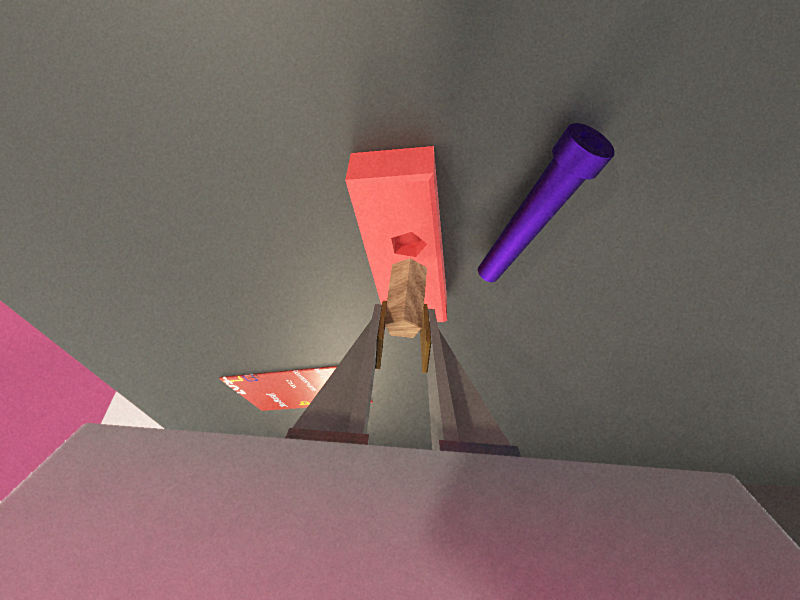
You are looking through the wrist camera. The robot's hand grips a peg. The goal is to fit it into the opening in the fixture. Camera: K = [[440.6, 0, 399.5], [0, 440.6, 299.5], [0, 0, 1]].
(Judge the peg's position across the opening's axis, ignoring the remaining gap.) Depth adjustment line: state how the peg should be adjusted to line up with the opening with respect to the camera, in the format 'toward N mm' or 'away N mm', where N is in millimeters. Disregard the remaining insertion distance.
toward 1.1 mm

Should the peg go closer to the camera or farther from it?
Closer

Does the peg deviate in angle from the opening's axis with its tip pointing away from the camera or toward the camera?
Toward

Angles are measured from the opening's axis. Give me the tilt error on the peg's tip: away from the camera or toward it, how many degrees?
Toward the camera, 4°

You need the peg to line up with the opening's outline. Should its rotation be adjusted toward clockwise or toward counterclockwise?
It should be adjusted toward clockwise.

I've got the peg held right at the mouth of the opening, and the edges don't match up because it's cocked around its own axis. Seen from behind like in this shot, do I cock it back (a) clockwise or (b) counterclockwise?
a

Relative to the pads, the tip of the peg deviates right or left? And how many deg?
Right, 2°

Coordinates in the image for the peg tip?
(409, 268)

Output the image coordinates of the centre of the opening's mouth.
(408, 245)

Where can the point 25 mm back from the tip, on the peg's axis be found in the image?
(403, 321)

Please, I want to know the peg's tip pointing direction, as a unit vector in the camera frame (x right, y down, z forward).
[0.10, -0.84, 0.54]

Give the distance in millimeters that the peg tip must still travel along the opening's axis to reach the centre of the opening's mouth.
12.2 mm

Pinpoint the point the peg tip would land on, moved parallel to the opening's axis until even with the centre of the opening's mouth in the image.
(410, 247)

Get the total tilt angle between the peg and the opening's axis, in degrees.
5°
